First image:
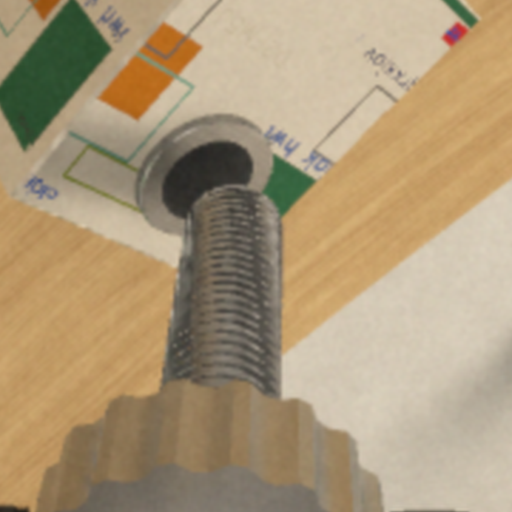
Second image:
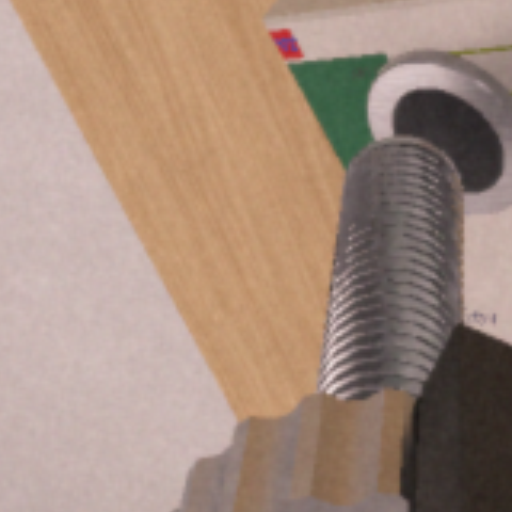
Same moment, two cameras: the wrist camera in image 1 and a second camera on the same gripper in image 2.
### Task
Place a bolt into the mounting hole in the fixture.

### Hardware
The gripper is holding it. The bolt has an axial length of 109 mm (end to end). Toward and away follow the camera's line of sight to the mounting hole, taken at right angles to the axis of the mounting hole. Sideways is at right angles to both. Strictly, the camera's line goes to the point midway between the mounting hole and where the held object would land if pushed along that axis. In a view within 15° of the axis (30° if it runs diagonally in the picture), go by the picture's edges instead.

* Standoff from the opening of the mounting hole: 13.8 mm
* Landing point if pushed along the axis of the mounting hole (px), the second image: (440, 136)
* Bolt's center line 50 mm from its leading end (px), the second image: (392, 362)
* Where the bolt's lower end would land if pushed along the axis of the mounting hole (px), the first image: (206, 186)
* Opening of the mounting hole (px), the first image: (207, 181)
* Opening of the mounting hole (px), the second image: (447, 142)
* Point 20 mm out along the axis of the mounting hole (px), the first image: (248, 239)
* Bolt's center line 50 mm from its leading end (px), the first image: (223, 357)
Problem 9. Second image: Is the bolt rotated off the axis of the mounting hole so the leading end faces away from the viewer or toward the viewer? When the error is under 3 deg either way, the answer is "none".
Away
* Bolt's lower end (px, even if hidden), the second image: (403, 192)
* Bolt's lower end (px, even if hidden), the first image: (234, 226)
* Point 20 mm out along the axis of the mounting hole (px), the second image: (393, 224)
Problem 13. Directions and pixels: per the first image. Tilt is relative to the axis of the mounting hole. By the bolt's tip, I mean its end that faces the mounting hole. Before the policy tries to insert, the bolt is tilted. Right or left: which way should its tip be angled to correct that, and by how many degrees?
Left, 16 degrees
